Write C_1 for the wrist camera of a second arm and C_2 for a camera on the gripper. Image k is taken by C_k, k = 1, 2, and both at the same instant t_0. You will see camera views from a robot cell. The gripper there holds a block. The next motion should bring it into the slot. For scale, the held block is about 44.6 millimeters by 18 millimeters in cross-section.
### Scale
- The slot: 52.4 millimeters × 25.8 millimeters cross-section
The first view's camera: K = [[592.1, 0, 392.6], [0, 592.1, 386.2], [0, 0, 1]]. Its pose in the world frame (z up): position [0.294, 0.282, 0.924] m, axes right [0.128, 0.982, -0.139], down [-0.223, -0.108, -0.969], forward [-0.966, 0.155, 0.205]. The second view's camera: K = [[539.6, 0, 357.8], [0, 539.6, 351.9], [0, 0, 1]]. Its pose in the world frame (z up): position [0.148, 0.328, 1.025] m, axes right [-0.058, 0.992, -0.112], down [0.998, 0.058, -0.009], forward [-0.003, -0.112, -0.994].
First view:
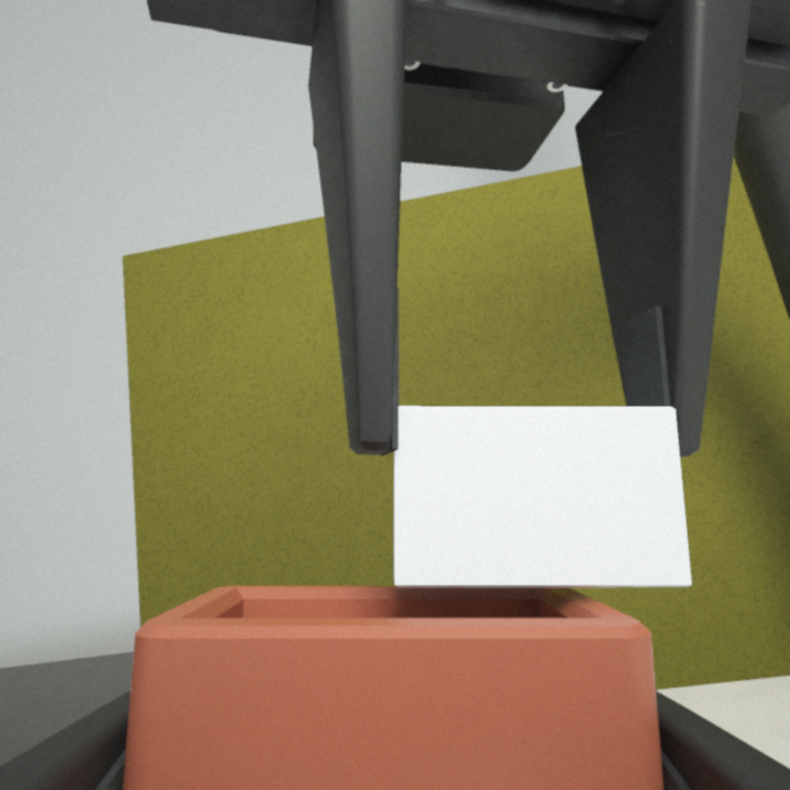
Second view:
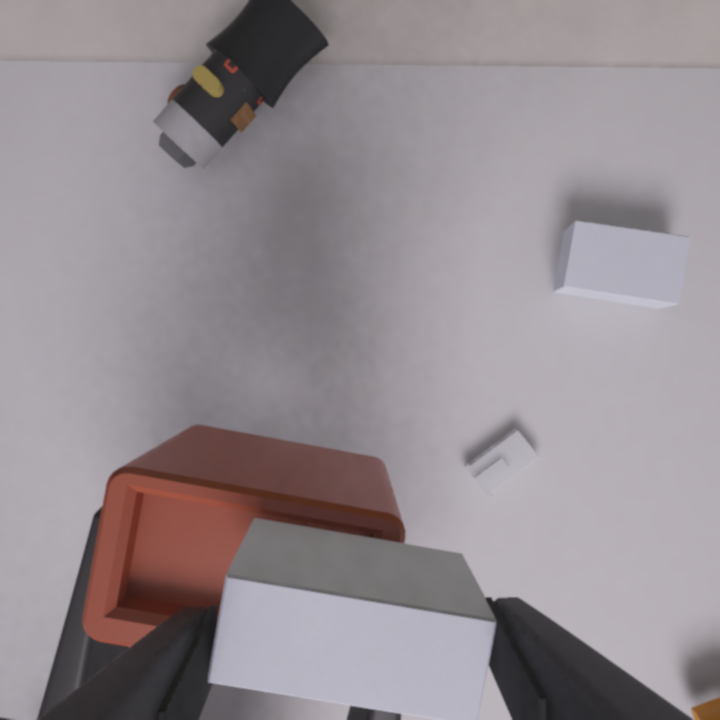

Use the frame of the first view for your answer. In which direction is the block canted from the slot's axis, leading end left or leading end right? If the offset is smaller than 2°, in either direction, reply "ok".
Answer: ok
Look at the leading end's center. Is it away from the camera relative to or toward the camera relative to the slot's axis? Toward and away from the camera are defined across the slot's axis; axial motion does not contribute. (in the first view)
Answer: away
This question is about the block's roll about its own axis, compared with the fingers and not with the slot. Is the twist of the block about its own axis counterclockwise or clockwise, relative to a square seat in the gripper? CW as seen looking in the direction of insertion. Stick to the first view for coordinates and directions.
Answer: clockwise
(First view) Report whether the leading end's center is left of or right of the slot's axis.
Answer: right
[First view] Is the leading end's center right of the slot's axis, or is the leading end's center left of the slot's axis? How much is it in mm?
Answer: right, 22.1 mm
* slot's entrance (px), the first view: (391, 600)
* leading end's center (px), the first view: (529, 580)
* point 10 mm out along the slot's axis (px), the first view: (391, 534)
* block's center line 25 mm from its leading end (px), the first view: (523, 429)
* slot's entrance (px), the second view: (243, 573)
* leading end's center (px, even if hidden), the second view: (351, 576)
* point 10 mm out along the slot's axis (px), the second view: (234, 595)
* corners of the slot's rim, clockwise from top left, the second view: (133, 493), (373, 536), (351, 652), (112, 610)
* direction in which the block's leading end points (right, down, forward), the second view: [-0.02, -0.03, 1.00]
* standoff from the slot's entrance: 2.5 mm
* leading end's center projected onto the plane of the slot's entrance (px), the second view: (351, 571)
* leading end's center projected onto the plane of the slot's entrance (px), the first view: (530, 596)
